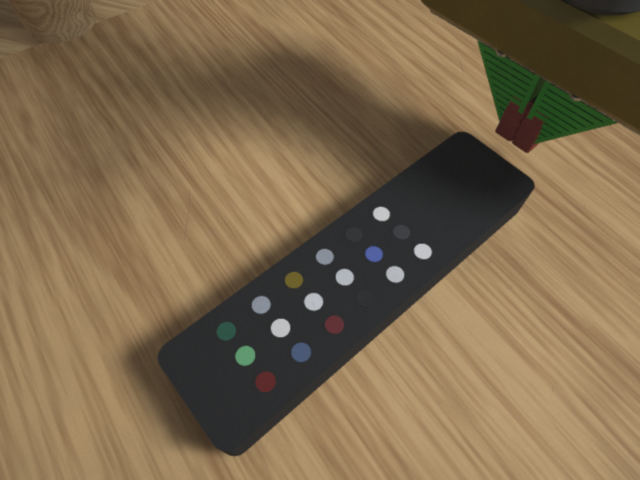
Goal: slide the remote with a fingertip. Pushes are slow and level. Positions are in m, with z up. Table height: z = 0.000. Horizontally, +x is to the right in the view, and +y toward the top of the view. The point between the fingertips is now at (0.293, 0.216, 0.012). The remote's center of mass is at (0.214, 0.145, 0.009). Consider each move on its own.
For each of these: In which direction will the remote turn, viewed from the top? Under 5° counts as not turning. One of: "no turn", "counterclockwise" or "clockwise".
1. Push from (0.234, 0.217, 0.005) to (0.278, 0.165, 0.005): clockwise
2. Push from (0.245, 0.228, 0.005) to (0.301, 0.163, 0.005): clockwise
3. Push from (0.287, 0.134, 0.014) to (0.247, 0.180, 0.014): counterclockwise
